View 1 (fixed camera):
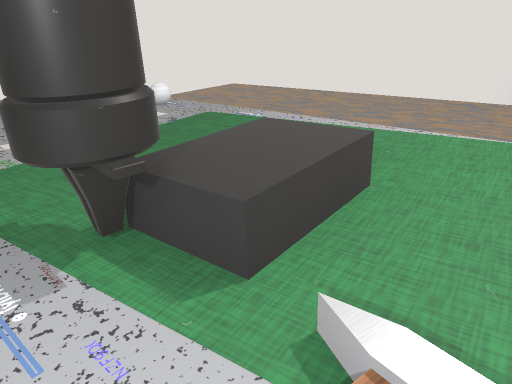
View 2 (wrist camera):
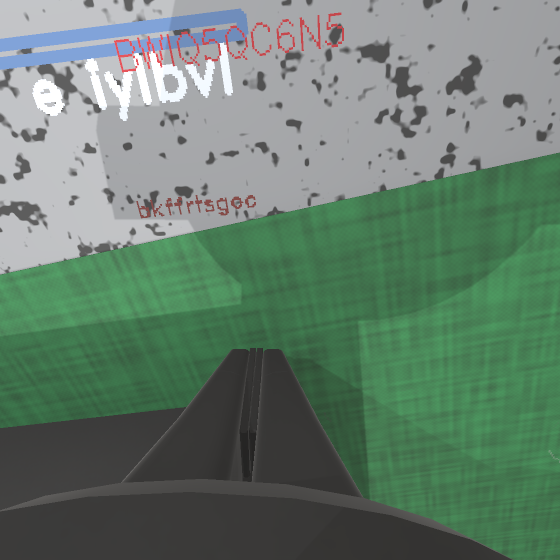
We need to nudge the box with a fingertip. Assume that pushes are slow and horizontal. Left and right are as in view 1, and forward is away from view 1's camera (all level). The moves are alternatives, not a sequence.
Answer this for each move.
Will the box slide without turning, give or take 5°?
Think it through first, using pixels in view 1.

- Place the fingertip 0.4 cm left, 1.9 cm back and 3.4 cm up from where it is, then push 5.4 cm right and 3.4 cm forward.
Center of mass: [258, 175]
Path: [79, 194] to [183, 170]
The line of the push goes through the center of mass.
That leaves almost no lever to turn it.
Answer: Yes.

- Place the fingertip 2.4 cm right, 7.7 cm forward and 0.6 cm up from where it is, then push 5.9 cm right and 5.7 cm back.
Center of mass: [258, 175]
Path: [169, 177] to [237, 203]
Looking along the push, its line passes 2.8 cm right of the center of mass.
Pushing on the right turns it counterclockwise.
Answer: No.

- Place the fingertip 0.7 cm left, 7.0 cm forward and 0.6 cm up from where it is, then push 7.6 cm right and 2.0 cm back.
Center of mass: [258, 175]
Path: [129, 182] to [221, 188]
Looking along the push, its line passes 0.2 cm right of the center of mass.
That leaves almost no lever to turn it.
Answer: Yes.
